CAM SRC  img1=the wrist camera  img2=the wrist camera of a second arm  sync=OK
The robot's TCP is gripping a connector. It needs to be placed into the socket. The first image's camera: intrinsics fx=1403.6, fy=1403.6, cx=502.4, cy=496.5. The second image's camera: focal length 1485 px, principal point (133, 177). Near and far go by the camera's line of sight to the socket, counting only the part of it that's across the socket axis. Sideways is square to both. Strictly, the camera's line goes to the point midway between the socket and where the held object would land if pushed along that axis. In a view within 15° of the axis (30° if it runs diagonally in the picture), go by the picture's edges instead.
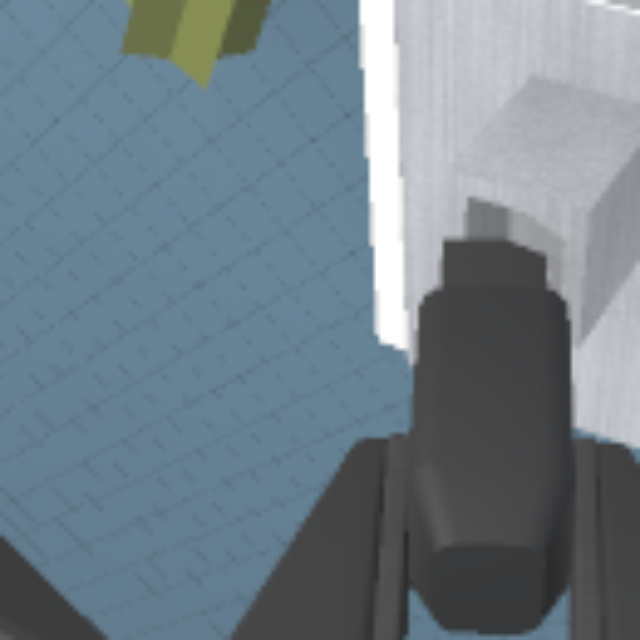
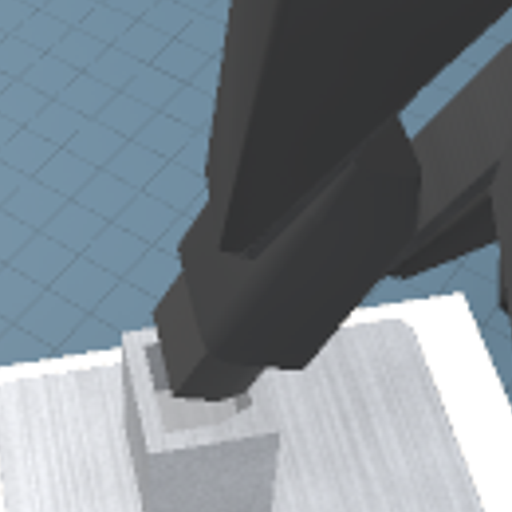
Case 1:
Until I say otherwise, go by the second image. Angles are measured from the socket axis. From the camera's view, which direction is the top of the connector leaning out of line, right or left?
Right
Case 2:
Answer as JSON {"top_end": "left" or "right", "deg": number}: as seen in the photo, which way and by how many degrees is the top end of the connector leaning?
{"top_end": "right", "deg": 25}
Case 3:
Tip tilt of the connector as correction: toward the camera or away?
As correction, the tip should be tilted 6° away from the camera.
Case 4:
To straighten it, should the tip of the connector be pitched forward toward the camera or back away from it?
The tip should be pitched back away from the camera.
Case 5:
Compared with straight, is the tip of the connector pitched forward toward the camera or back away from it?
The tip is pitched forward toward the camera.
